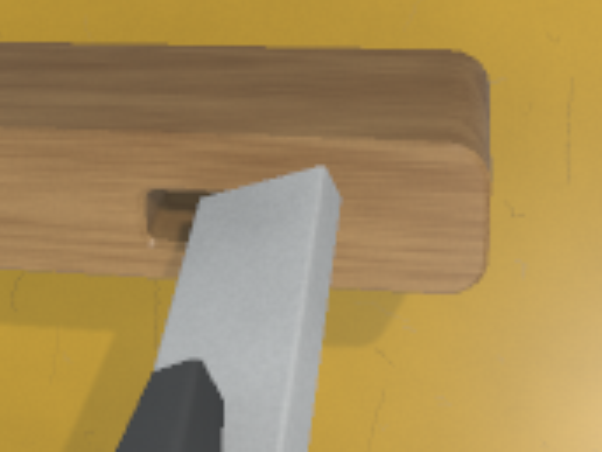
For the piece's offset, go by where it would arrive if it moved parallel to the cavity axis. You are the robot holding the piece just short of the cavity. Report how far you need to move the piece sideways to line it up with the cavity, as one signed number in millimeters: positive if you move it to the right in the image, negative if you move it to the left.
-6 mm
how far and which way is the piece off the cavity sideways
6 mm right
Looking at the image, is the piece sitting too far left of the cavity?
No
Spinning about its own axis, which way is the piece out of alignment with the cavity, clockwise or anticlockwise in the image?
It's out anticlockwise.
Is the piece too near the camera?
Yes
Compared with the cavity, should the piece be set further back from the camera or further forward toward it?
Further back
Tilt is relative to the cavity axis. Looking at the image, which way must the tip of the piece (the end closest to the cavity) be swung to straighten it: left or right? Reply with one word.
right
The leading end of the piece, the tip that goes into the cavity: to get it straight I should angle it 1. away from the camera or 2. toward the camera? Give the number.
1
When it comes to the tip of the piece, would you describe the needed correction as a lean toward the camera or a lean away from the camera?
Away
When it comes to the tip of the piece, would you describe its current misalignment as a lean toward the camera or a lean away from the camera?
Toward
